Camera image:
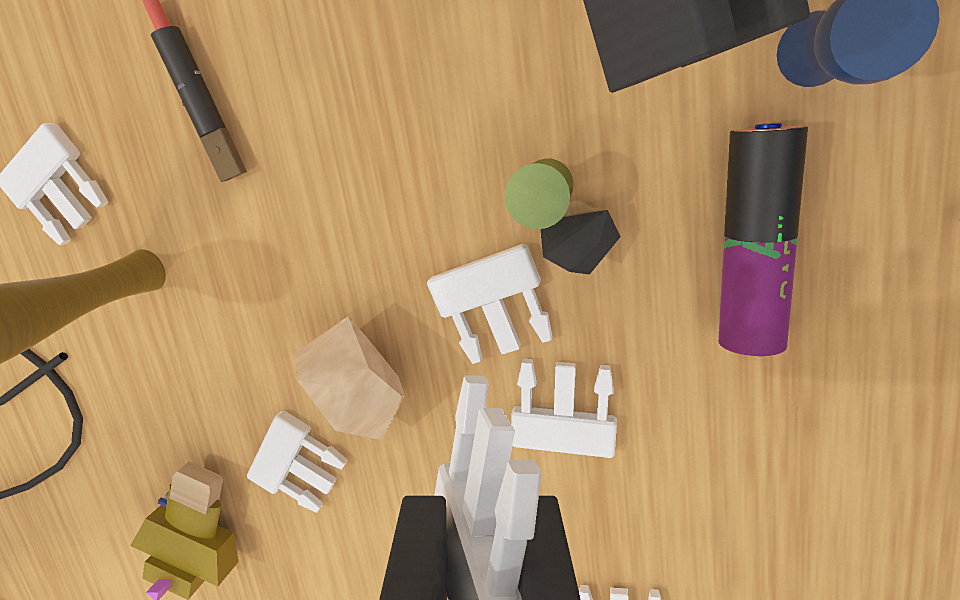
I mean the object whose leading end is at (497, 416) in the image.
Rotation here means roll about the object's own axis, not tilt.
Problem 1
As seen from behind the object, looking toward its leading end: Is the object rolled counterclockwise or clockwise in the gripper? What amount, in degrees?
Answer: 14 degrees clockwise
